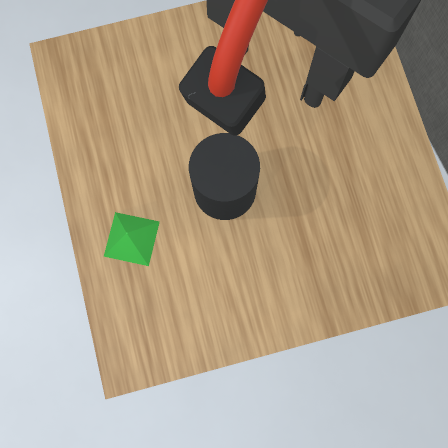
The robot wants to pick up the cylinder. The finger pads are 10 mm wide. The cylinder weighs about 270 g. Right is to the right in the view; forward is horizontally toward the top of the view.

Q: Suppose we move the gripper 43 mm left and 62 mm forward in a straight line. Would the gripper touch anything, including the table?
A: No
